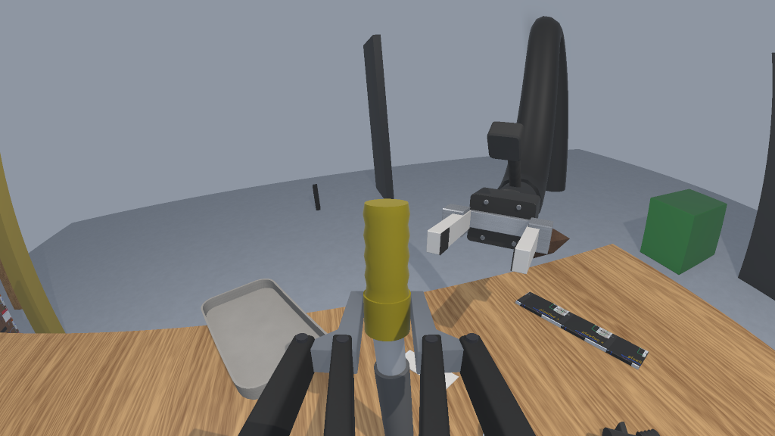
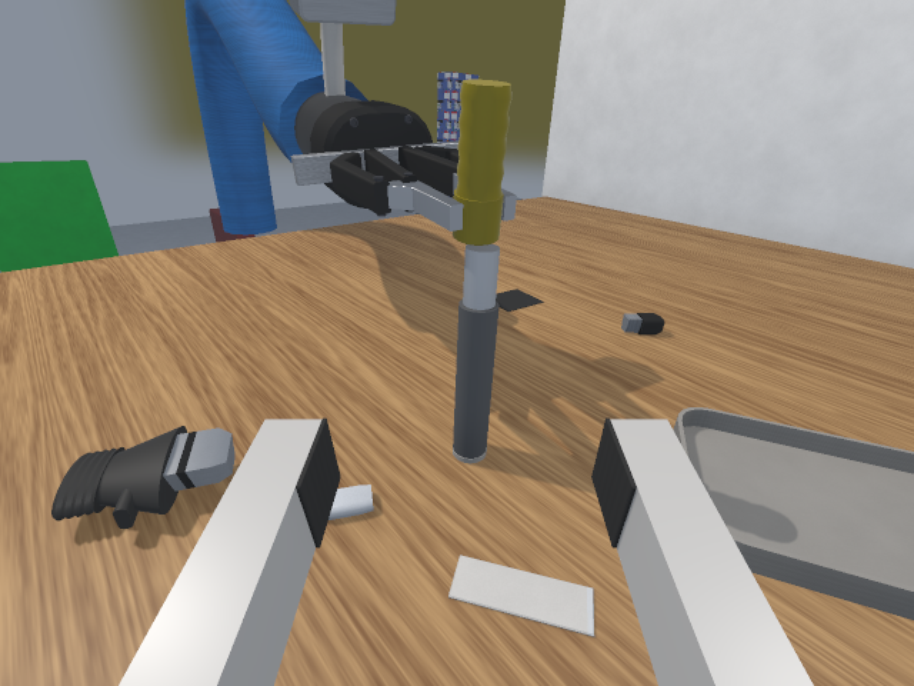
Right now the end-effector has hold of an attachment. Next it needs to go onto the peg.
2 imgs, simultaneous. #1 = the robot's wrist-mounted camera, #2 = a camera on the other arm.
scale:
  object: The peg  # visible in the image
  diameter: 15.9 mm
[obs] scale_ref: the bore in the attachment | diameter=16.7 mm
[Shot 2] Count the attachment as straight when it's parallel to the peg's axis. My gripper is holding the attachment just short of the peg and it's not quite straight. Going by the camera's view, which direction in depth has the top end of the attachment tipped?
Toward the camera
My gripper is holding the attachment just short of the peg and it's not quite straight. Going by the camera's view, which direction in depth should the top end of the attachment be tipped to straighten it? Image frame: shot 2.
Away from the camera
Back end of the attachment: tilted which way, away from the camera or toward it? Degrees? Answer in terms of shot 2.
Toward the camera, 9°
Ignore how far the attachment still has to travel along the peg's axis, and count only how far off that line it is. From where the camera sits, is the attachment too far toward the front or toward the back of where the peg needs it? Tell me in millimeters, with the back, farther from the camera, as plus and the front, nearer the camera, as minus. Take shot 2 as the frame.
+4.8 mm
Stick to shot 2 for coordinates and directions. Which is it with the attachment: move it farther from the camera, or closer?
Move it closer to the camera, 4.8 mm.
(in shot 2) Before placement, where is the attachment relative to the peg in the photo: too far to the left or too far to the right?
It's too far to the left.
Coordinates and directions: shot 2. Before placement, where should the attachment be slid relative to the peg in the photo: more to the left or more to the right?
It should be slid more to the right.
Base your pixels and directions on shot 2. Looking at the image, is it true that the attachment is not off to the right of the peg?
Yes
